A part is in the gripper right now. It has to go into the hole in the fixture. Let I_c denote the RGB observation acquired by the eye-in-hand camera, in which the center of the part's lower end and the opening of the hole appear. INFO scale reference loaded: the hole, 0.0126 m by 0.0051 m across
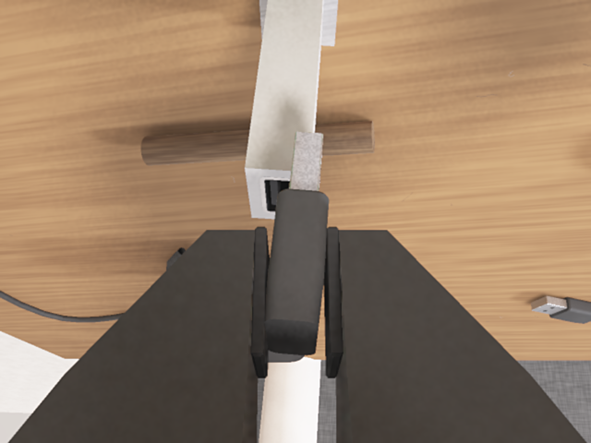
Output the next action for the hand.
Swing the part's rear end 3° away from the viewer, pivoting on its tip. Move the part 0.47 cm to the left and 1.63 cm away from the viewer. Then guide it straight in.

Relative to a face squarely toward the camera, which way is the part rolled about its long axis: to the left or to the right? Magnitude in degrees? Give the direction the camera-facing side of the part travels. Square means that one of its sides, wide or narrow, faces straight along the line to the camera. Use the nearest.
left, 2°

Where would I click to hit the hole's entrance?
(278, 196)

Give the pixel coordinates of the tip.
(308, 154)

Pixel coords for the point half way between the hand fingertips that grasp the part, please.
(296, 245)

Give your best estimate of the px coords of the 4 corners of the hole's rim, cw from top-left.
(264, 178), (291, 180), (291, 212), (266, 211)

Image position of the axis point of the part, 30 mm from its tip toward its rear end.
(292, 322)

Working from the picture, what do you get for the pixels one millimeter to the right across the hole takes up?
5.2

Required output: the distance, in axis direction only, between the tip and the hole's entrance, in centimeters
0.05 cm

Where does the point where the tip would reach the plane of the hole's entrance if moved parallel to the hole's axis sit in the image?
(308, 151)
